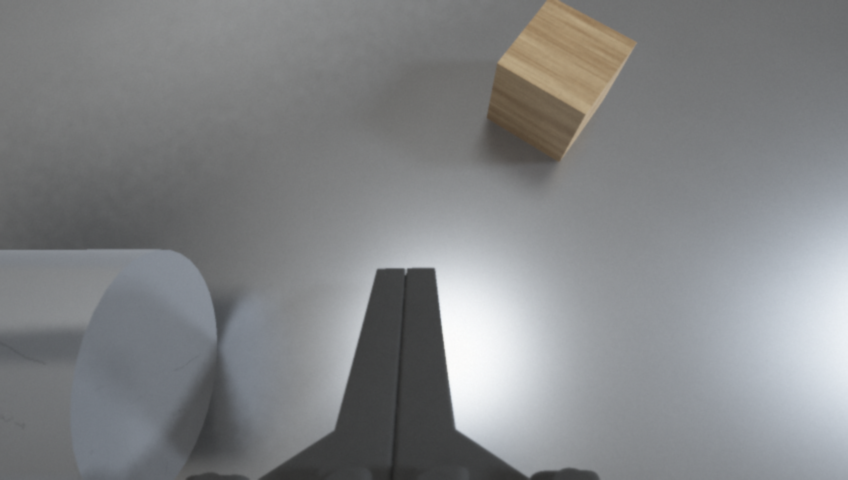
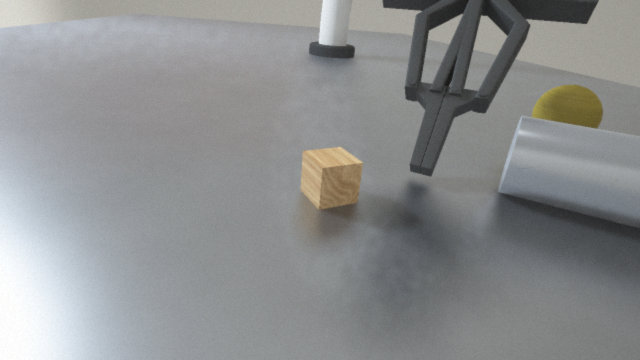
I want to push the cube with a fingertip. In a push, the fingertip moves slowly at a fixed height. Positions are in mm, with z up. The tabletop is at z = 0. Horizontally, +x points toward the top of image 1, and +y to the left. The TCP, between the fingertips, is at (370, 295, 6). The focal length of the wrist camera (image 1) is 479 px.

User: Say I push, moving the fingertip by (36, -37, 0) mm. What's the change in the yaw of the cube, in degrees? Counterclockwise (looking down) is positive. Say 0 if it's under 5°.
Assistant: 27

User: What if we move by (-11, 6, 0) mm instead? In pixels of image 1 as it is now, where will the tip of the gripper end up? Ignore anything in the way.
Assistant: (377, 340)
